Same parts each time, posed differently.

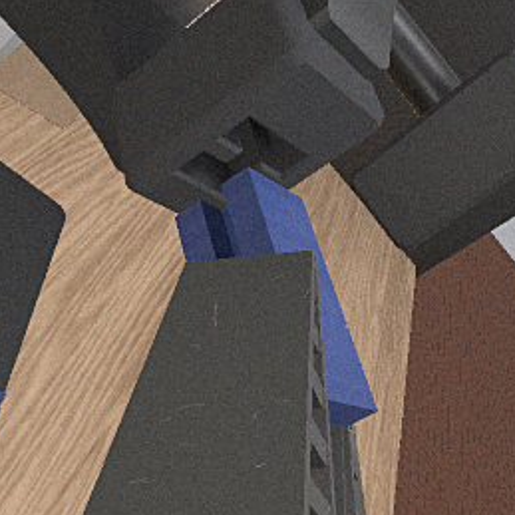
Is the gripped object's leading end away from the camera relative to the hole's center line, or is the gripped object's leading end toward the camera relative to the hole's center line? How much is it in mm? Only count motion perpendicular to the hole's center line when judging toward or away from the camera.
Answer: 1.1 mm away

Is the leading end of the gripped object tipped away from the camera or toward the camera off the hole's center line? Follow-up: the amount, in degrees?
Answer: 3° toward

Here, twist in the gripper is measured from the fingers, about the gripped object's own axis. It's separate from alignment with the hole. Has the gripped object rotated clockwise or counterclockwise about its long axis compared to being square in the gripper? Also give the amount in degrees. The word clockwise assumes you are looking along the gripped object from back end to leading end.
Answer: 25° counterclockwise

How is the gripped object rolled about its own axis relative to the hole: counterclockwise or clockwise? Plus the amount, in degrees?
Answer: 2° clockwise

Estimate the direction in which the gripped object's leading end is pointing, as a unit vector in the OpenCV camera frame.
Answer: [-0.28, -0.82, 0.50]

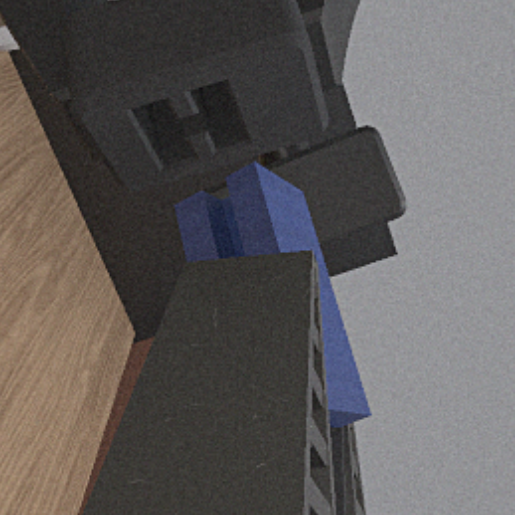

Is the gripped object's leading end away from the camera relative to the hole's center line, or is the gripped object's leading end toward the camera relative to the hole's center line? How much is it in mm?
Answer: 2.0 mm away

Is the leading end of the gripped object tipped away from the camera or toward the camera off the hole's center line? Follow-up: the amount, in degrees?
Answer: 8° toward

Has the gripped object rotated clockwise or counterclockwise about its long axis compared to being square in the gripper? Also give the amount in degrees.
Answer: 21° counterclockwise

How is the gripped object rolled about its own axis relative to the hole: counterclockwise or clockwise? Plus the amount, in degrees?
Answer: 21° counterclockwise

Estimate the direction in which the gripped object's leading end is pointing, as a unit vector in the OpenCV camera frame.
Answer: [-0.26, -0.87, 0.42]

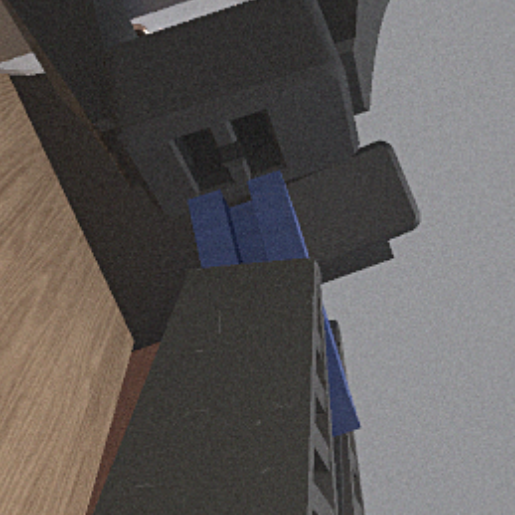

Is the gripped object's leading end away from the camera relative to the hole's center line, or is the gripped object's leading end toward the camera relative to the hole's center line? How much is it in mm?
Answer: 0.0 mm

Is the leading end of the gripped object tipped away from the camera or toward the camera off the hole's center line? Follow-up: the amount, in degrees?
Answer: 0°

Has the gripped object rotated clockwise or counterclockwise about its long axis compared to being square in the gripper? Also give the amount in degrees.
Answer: 0°

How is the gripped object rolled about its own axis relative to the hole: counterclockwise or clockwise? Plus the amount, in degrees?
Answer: 0°

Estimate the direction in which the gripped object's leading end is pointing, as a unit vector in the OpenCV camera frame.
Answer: [-0.24, -0.80, 0.55]

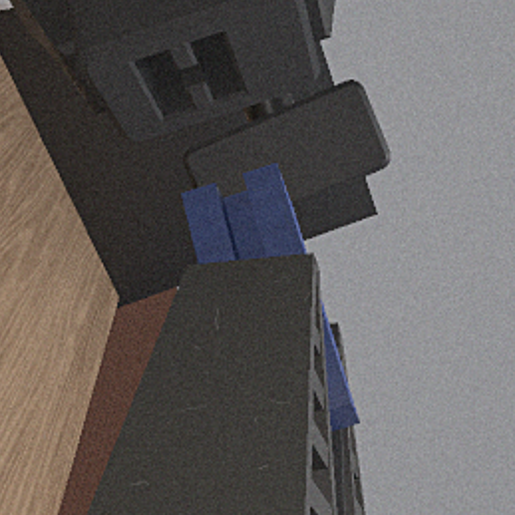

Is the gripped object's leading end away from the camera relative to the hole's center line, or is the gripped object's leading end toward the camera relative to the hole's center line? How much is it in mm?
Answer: 1.0 mm away

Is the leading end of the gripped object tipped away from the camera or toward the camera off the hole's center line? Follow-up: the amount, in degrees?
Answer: 5° toward

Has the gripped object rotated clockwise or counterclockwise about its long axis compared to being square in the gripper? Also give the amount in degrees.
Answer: 0°

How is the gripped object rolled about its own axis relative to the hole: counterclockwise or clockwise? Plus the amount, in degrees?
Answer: 0°

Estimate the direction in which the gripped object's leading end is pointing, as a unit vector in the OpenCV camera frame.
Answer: [-0.27, -0.87, 0.42]

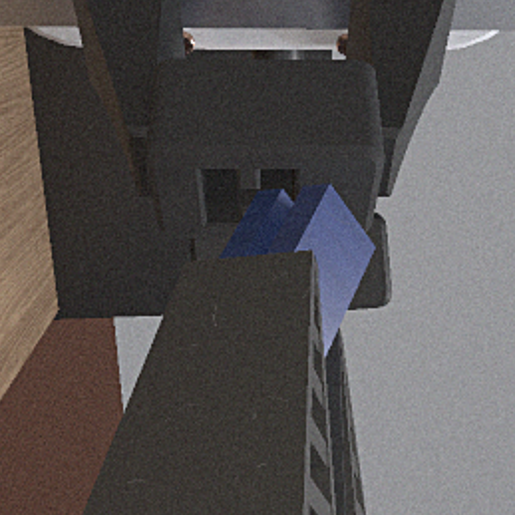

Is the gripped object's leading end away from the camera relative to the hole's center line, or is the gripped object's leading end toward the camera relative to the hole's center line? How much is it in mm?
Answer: 2.7 mm toward

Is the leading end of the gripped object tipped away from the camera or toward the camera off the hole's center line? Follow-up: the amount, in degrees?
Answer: 0°

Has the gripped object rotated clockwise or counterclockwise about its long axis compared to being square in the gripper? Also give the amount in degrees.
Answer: 25° counterclockwise

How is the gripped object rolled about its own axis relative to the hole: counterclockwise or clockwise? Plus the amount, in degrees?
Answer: 36° counterclockwise

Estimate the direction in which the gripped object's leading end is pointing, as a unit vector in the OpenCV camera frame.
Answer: [0.41, -0.75, 0.52]

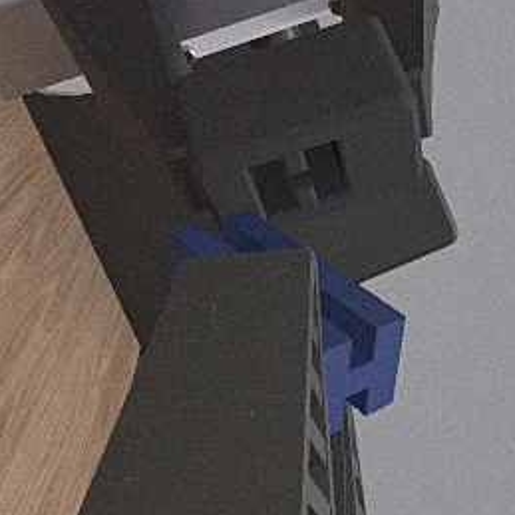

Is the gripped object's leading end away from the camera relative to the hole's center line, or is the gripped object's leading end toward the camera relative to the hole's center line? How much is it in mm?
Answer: 1.5 mm away

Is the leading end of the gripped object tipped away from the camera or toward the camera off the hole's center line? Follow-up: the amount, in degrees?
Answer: 19° away

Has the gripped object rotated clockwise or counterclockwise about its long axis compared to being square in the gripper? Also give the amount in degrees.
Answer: 31° clockwise

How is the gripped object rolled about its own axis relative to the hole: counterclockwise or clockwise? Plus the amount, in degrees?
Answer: 27° clockwise

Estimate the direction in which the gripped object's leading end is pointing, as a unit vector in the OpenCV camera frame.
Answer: [-0.60, -0.40, 0.69]

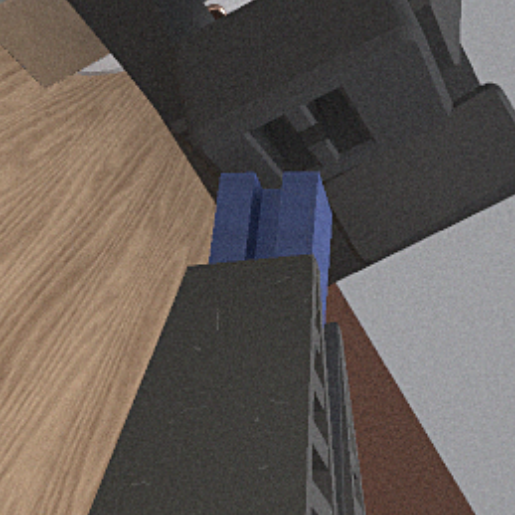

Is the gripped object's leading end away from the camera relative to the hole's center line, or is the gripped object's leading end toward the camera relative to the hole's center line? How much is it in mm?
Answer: 1.9 mm away

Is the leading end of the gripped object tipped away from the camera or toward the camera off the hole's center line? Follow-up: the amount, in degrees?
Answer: 6° toward

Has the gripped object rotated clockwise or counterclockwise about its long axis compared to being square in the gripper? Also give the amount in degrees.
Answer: 1° clockwise

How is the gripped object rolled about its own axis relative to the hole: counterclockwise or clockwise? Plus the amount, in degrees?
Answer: 13° clockwise

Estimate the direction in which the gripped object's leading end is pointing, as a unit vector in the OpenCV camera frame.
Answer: [0.08, -0.91, 0.41]

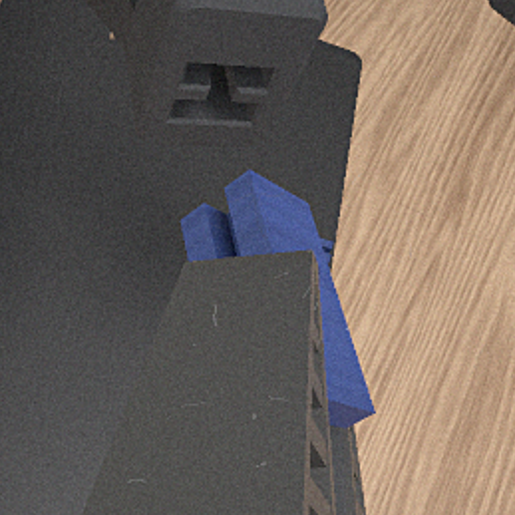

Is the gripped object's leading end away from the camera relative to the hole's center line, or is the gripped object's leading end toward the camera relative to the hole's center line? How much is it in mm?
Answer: 0.0 mm

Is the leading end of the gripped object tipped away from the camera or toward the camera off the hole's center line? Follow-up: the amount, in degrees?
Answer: 8° away

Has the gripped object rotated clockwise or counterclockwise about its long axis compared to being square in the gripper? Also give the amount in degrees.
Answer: 27° counterclockwise

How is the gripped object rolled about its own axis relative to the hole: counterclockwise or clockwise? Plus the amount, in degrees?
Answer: 33° clockwise

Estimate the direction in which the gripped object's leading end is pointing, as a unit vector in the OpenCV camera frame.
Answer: [-0.24, -0.80, 0.56]
